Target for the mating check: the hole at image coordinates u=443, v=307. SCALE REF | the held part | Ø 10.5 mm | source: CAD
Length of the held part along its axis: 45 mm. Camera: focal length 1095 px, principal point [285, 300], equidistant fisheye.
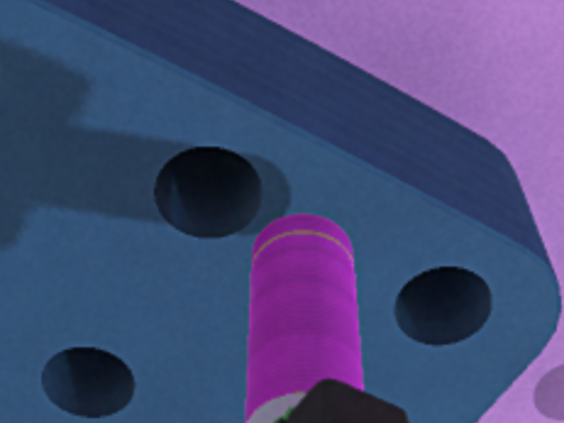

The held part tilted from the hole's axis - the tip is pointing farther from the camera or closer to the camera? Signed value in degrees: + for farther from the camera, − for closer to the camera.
-1.8

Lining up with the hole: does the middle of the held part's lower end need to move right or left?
Right

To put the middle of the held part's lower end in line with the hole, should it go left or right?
Right

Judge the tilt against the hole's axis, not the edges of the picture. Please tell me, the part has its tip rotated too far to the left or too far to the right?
Too far to the right.

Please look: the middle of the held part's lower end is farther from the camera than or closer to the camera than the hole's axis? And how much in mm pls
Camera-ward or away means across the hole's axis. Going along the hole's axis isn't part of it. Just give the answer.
Closer, 17 mm

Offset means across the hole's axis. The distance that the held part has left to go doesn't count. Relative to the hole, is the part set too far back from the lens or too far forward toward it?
Too far forward toward the lens, 17 mm.
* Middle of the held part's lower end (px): [302, 253]
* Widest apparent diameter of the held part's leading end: 97 px
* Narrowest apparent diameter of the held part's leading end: 77 px
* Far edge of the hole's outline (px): [448, 344]
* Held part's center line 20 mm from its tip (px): [304, 387]
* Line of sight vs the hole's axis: 38.9°
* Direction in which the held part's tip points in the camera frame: [0.00, -0.64, 0.77]
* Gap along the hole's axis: 9 mm
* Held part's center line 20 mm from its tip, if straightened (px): [311, 381]
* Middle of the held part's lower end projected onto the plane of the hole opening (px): [298, 207]
